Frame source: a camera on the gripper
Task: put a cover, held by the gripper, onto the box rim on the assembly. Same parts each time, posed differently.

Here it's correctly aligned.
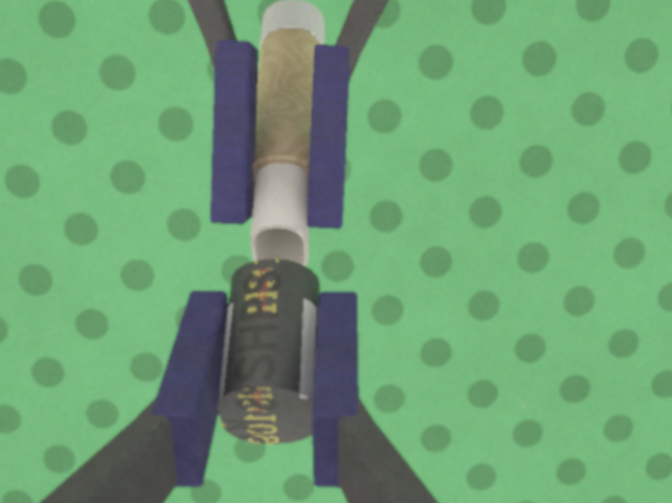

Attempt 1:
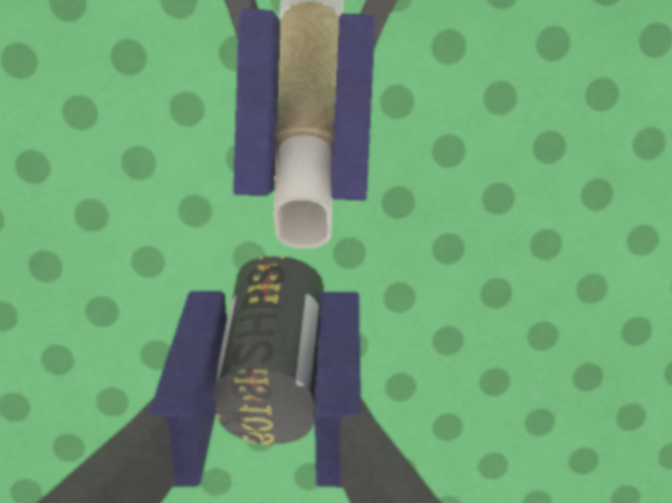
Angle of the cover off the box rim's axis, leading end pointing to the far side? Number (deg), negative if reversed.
8
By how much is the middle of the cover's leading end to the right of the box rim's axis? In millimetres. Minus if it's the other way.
-3.6
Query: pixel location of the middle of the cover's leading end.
x=281, y=294
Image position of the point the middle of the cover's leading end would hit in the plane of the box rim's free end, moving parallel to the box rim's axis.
x=284, y=241
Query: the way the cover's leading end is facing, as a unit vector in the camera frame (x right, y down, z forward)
[0.05, -0.69, 0.72]
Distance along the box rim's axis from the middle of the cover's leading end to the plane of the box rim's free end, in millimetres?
13.0 mm

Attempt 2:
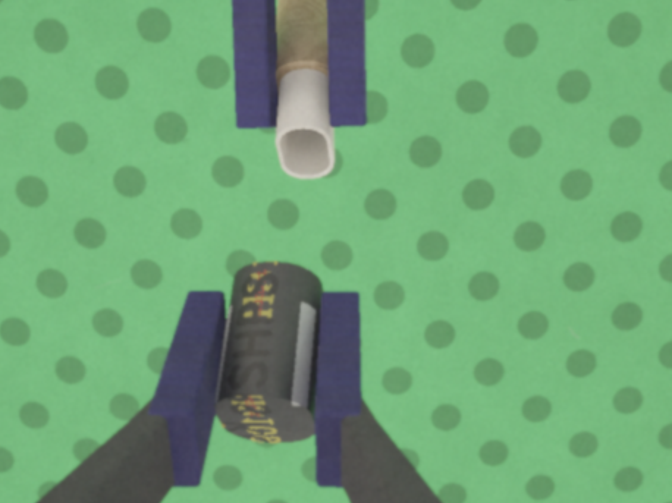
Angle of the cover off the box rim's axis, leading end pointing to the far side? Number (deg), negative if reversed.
-3
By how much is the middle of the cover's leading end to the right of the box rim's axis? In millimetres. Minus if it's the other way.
-3.5
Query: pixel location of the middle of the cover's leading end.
x=280, y=290
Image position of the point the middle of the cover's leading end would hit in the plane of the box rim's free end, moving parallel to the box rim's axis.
x=287, y=176
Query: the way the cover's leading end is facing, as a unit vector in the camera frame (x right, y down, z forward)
[0.05, -0.82, 0.56]
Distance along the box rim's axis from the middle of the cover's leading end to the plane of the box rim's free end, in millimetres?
29.2 mm

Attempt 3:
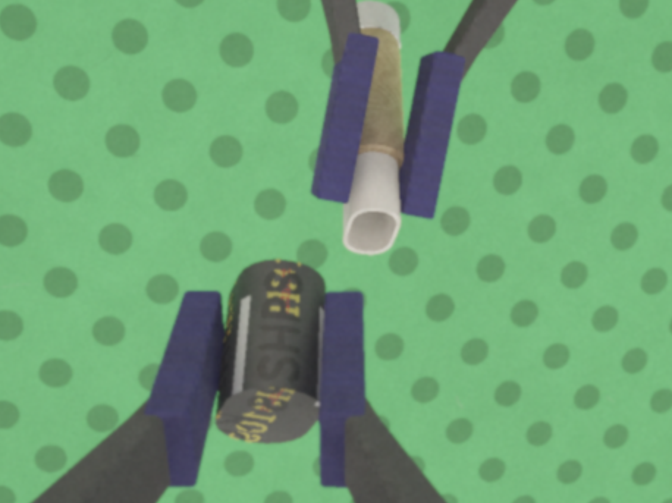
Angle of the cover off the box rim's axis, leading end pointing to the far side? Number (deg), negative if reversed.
0
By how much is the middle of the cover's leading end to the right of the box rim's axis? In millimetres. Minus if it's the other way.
-19.4
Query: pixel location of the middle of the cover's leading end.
x=276, y=291
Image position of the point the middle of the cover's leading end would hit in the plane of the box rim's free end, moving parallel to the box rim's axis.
x=282, y=204
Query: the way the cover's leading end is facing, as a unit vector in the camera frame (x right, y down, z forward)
[0.00, -0.78, 0.62]
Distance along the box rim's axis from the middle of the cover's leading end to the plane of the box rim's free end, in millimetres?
22.3 mm

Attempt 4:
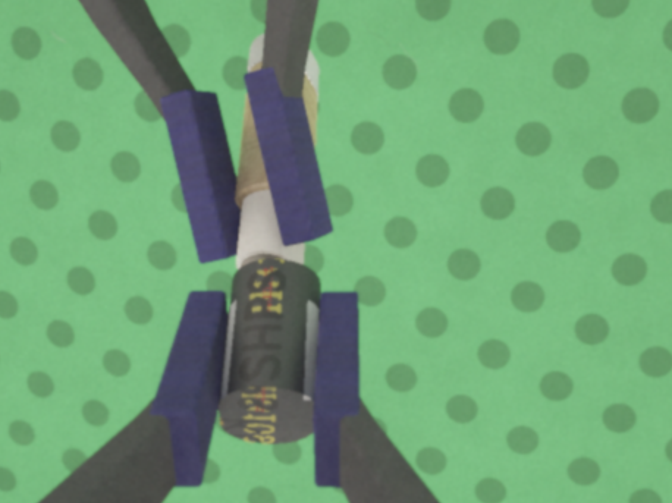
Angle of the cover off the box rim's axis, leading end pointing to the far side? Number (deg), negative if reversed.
-1
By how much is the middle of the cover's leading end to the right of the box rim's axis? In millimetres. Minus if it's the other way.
1.6
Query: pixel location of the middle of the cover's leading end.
x=276, y=291
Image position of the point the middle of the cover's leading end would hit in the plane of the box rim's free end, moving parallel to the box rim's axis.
x=279, y=251
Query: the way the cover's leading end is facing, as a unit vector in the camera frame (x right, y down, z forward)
[0.00, -0.78, 0.62]
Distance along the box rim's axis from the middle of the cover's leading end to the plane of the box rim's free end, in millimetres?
9.9 mm

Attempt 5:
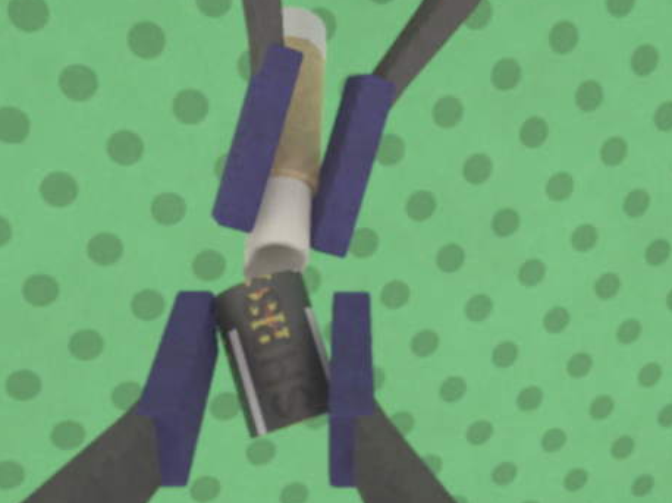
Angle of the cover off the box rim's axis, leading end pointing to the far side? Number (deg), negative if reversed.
-23
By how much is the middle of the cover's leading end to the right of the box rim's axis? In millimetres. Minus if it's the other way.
-3.5
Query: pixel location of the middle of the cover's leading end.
x=255, y=288
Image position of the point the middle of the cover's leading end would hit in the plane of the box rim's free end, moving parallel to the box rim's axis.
x=257, y=262
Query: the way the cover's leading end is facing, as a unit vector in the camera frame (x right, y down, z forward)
[-0.31, -0.93, 0.21]
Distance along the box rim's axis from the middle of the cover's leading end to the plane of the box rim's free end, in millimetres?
6.2 mm
